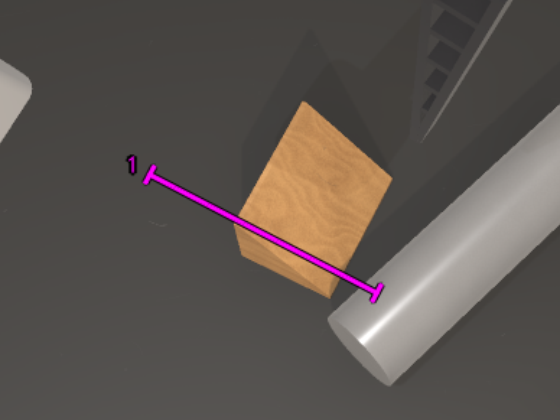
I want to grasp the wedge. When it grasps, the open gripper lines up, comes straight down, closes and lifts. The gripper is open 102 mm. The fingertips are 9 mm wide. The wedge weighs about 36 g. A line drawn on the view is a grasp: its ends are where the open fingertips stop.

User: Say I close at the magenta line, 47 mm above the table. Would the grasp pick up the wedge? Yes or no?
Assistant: No
